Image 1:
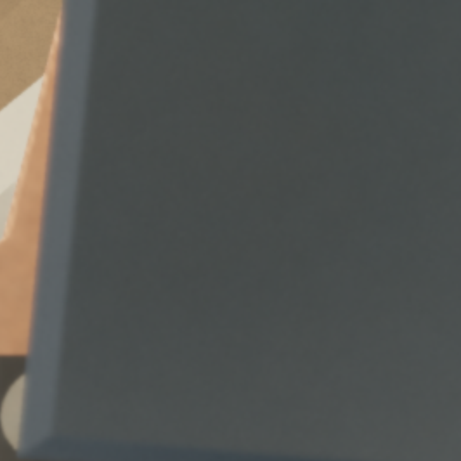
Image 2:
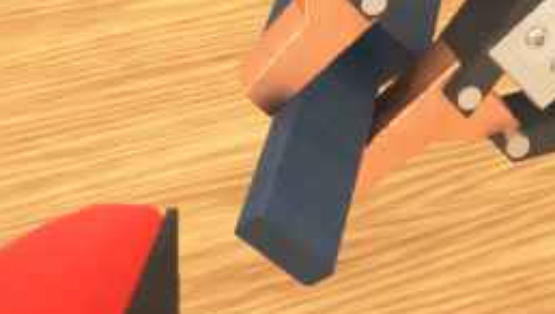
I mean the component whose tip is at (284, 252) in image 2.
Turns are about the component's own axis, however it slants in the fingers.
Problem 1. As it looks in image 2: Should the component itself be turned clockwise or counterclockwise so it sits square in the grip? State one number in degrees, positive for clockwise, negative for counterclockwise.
+6
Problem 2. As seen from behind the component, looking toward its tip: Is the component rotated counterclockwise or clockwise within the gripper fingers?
Clockwise
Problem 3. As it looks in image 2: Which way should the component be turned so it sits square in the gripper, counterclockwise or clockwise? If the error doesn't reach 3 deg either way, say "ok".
Clockwise
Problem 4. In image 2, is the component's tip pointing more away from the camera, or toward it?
Toward
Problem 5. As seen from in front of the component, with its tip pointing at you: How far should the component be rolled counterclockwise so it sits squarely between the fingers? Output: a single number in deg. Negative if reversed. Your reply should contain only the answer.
-6
